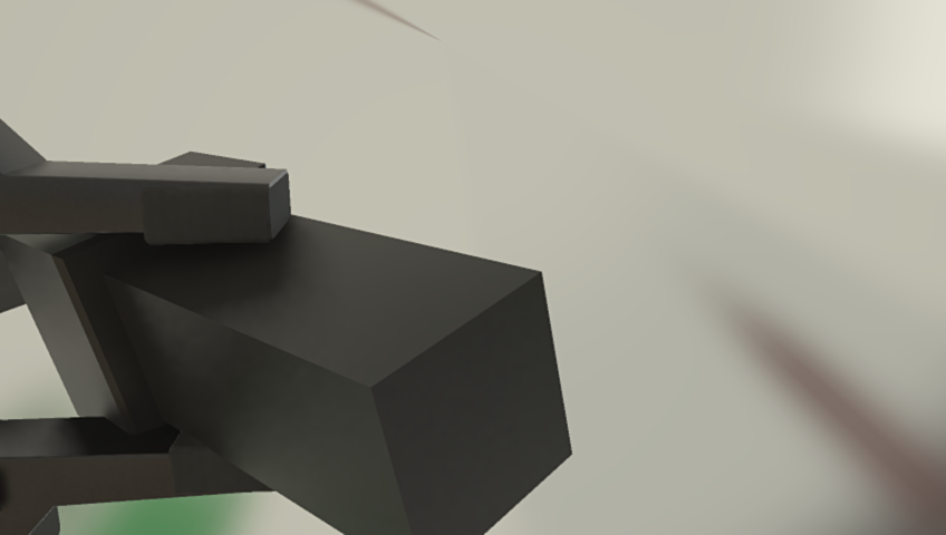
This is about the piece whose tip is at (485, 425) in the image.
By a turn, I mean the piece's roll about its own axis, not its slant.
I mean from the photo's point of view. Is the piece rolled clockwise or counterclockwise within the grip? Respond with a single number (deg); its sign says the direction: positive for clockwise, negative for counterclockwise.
-14

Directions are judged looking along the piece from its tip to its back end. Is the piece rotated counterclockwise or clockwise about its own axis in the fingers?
Counterclockwise

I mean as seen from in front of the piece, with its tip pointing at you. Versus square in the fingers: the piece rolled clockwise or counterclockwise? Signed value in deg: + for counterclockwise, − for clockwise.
14

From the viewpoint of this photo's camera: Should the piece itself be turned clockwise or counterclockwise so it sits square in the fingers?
Clockwise
